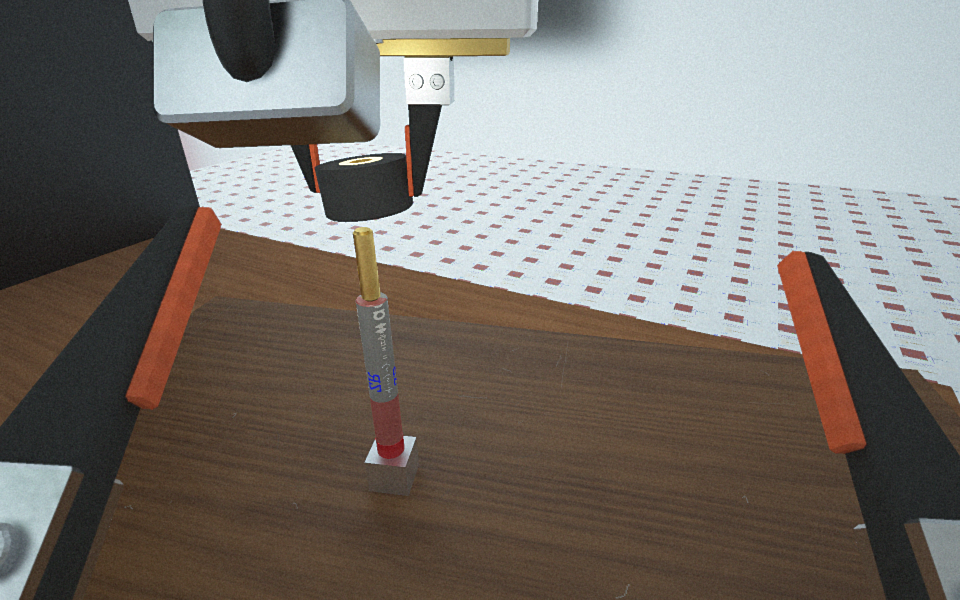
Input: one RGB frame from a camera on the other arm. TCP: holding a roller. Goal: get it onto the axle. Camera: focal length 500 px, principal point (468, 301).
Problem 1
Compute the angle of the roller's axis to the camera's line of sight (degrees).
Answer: 77.6 deg
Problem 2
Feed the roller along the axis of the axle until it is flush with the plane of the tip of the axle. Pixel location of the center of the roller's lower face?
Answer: (372, 228)
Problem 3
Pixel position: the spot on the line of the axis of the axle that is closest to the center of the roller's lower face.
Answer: (360, 211)
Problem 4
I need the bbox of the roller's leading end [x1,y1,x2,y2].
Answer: [326, 199, 413, 222]
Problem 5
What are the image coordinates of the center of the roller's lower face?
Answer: (370, 210)
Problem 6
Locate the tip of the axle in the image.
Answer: (362, 229)
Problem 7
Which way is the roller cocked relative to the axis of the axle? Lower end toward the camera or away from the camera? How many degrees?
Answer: Toward, 4.9 deg
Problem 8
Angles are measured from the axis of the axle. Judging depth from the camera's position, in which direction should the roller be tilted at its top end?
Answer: Toward the camera's position
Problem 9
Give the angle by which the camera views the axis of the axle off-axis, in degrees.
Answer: 70.7 deg
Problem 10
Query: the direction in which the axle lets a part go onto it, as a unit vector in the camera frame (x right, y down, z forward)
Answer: [0.02, 0.88, 0.47]
